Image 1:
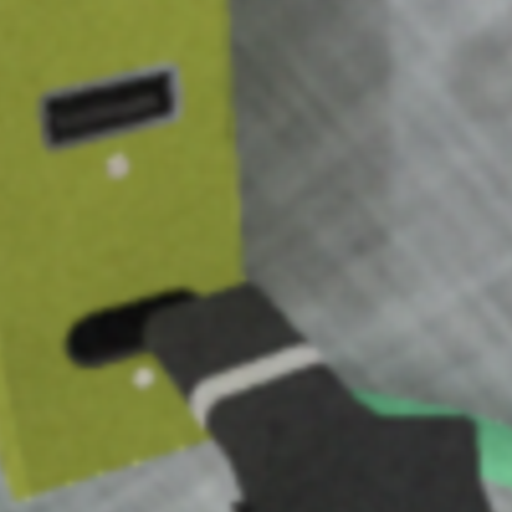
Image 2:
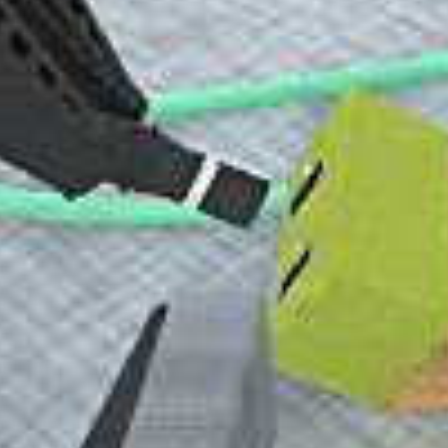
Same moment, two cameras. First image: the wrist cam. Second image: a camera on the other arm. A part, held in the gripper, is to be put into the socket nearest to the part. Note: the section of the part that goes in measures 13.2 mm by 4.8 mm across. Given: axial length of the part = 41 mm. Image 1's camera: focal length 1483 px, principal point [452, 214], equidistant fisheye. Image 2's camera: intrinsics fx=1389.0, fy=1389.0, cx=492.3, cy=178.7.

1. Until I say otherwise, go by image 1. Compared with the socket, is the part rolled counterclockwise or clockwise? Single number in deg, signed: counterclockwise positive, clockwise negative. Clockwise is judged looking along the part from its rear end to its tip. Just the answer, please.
1
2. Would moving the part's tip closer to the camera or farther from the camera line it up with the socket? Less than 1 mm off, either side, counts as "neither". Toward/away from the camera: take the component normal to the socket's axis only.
farther
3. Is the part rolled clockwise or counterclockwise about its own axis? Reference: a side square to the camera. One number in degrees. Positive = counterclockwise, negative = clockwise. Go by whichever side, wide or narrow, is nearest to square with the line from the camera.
-24
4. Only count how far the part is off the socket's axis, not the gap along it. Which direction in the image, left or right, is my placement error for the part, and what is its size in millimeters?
Right, 6 mm
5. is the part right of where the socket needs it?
yes
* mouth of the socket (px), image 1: [136, 328]
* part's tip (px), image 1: [203, 314]
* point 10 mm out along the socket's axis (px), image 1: [169, 384]
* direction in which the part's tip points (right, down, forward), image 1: [-0.53, -0.48, 0.70]
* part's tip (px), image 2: [258, 205]
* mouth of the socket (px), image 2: [305, 189]
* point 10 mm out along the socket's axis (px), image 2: [263, 170]
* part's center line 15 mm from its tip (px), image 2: [191, 179]
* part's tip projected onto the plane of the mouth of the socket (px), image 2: [293, 221]
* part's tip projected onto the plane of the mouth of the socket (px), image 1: [174, 271]
